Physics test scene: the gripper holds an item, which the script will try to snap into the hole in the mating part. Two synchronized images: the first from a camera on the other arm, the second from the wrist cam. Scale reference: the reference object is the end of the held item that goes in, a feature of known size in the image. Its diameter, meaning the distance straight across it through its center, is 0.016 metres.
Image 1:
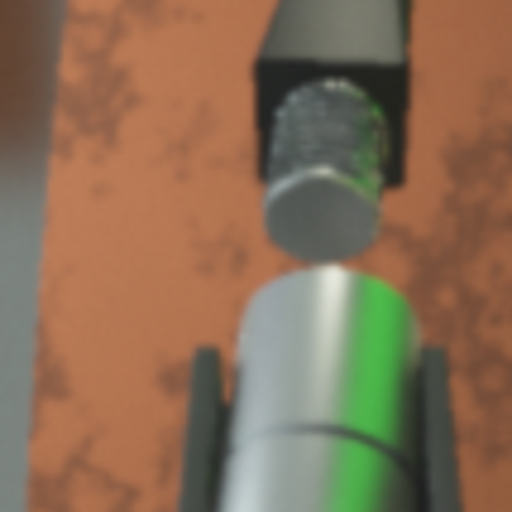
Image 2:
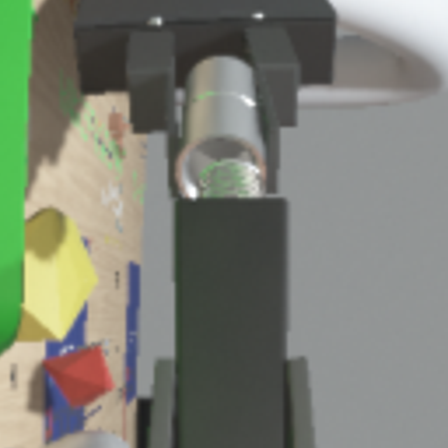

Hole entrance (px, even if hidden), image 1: (330, 335)
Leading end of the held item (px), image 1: (320, 223)
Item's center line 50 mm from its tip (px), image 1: (342, 30)
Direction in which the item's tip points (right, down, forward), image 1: [-0.09, 0.71, -0.69]
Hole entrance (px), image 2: (220, 173)
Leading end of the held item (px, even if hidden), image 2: (230, 188)
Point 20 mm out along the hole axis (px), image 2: (220, 218)
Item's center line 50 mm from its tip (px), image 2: (231, 338)
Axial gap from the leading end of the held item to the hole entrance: 0.015 m
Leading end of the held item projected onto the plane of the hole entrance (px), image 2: (230, 155)
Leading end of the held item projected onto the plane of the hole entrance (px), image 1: (310, 305)
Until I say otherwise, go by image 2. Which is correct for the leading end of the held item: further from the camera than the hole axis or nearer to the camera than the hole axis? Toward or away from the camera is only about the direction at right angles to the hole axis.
Nearer
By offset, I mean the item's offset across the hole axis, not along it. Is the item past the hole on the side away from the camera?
No
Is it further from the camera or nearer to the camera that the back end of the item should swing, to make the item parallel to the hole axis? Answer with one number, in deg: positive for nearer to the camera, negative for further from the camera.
0
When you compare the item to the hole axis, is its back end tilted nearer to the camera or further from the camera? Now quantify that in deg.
0 degrees
